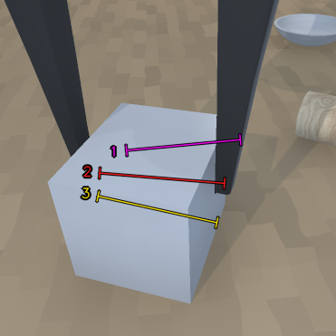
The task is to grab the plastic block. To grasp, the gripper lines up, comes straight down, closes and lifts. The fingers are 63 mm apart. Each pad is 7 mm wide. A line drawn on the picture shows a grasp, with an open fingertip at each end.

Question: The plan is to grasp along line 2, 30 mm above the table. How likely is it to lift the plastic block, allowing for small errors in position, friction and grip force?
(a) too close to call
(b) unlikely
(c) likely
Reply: c
